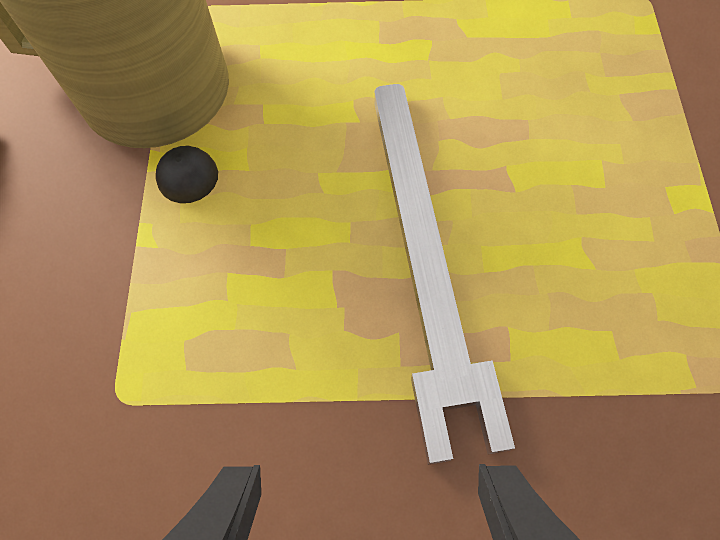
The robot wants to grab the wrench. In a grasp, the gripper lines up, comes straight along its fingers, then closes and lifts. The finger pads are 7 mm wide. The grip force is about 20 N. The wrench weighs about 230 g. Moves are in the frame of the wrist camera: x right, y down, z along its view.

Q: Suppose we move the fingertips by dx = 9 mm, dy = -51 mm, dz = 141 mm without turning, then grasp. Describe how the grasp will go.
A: A finger hits the wrench on the way in.

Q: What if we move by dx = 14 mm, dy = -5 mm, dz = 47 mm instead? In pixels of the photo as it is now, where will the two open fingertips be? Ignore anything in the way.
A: [335, 405] and [491, 404]

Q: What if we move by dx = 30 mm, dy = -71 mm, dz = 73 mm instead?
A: [387, 192] and [523, 191]
